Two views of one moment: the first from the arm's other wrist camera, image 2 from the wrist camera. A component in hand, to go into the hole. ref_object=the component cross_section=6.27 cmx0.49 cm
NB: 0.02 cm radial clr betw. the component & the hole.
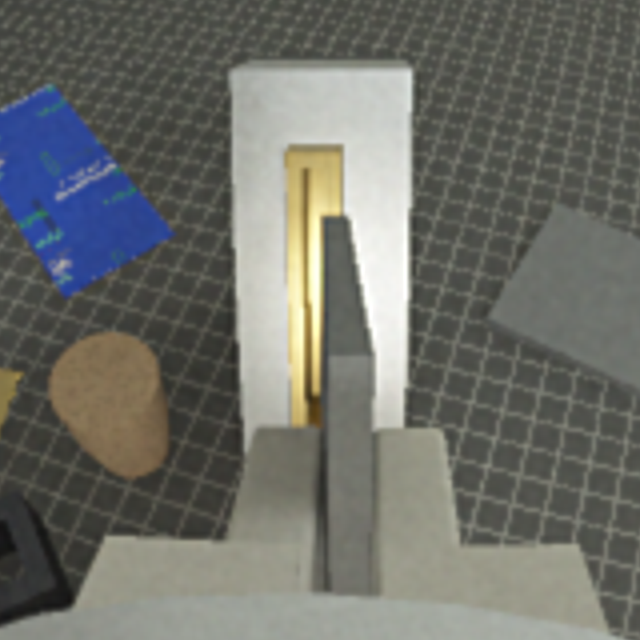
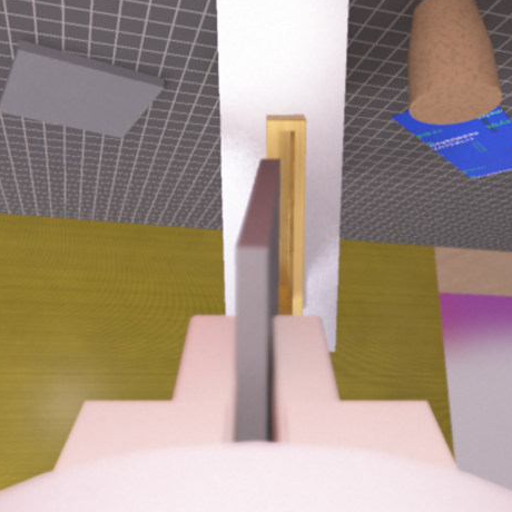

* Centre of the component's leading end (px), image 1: [334, 387]
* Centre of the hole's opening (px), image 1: [314, 309]
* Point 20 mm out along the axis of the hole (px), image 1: [308, 342]
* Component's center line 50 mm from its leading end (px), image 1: [346, 547]
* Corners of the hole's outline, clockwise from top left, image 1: [301, 168], [326, 168], [328, 437], [305, 436]
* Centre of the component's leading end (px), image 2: [269, 277]
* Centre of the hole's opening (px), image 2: [285, 228]
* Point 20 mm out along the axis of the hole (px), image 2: [288, 250]
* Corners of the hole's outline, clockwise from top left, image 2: [277, 130], [295, 130], [292, 316], [277, 316]
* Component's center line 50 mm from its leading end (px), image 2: [256, 388]
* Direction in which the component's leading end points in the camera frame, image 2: [0.07, -0.31, 0.95]
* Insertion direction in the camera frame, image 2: [0.00, -0.31, 0.95]
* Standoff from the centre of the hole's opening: 40.5 mm
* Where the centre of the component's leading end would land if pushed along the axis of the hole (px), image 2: [266, 227]
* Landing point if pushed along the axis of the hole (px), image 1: [342, 311]
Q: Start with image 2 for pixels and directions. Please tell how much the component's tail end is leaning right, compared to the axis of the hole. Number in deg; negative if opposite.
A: -4
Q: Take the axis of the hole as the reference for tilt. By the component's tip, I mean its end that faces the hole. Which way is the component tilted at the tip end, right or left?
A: Right
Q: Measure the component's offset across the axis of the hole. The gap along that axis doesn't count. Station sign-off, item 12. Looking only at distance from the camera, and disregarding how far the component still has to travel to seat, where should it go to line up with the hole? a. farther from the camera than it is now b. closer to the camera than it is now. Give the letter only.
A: a
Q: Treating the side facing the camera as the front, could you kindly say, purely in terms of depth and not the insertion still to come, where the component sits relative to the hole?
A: In front of it
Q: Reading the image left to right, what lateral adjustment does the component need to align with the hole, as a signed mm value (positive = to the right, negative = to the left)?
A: +6.0 mm
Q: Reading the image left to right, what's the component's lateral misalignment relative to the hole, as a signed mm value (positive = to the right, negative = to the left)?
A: -6.0 mm
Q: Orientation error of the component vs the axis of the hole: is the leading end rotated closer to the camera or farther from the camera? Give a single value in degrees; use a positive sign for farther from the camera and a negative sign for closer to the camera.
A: 0
